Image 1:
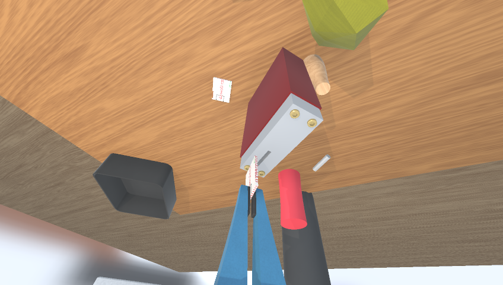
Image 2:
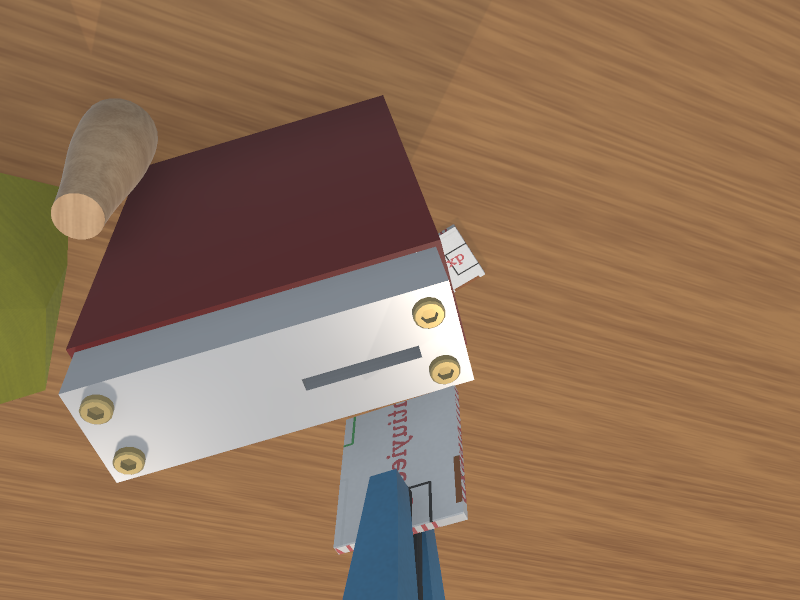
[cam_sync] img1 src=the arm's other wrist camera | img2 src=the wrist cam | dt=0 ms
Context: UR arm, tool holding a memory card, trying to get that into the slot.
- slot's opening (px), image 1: (262, 159)
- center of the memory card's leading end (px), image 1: (251, 165)
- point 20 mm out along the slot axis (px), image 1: (261, 178)
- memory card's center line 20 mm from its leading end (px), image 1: (251, 183)
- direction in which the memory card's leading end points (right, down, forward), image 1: [0.02, -0.57, 0.82]
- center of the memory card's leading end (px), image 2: (401, 405)
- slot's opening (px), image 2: (362, 368)
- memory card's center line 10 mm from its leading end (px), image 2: (400, 440)
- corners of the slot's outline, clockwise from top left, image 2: (301, 379), (418, 345), (422, 357), (306, 390)
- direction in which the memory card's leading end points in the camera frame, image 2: [0.02, -0.57, 0.82]
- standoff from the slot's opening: 6.3 mm
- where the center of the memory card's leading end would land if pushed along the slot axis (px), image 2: (397, 386)
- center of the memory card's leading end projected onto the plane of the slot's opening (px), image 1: (251, 160)

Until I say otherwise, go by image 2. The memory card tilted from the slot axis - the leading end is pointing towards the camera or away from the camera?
towards

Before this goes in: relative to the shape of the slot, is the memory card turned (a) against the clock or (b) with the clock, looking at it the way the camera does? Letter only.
a

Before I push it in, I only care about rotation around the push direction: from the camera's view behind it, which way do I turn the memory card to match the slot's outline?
Clockwise

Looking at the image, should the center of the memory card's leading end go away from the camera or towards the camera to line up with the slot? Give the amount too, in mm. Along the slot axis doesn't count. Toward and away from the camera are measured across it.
6.4 mm towards

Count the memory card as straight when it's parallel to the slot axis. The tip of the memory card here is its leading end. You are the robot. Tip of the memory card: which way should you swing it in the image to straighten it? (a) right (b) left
b

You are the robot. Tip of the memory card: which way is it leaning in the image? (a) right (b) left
a

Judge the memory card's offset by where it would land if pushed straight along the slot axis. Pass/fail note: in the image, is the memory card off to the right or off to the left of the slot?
Off to the right

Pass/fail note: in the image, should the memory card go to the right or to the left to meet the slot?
To the left
